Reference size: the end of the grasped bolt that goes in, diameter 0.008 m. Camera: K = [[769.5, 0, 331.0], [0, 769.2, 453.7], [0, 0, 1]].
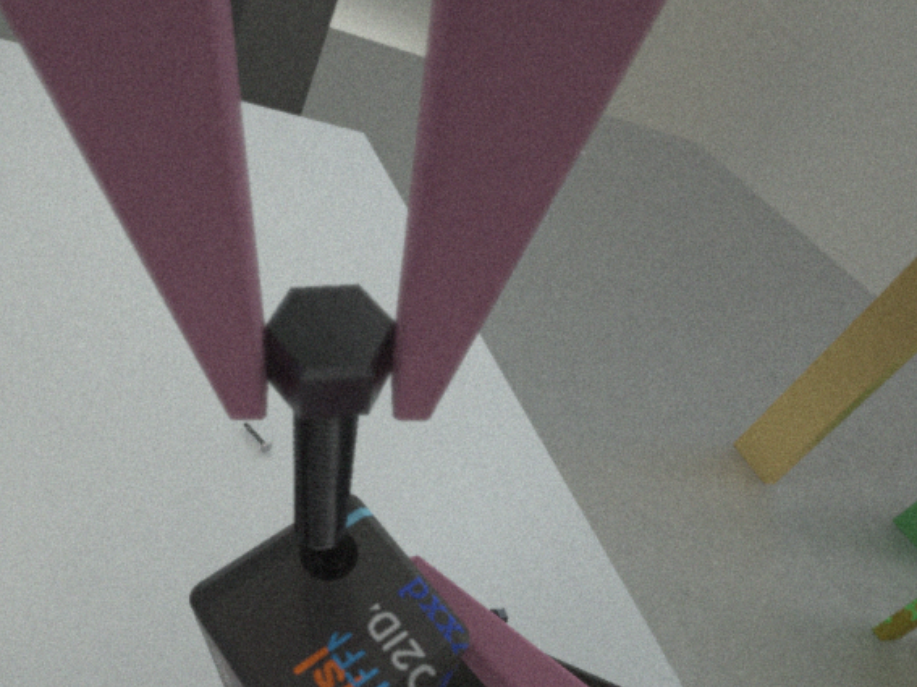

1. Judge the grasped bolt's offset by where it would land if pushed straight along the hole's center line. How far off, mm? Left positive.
1.4 mm
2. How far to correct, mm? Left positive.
-1.4 mm
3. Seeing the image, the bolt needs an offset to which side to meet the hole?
The right
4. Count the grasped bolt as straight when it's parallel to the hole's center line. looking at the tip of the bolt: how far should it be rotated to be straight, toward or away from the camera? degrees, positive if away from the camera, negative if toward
+2°
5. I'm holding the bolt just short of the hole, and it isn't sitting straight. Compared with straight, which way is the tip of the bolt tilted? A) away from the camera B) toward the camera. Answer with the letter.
B
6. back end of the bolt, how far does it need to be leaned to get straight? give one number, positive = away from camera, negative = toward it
-2°
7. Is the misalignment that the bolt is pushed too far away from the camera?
Yes
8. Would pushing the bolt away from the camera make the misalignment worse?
Yes
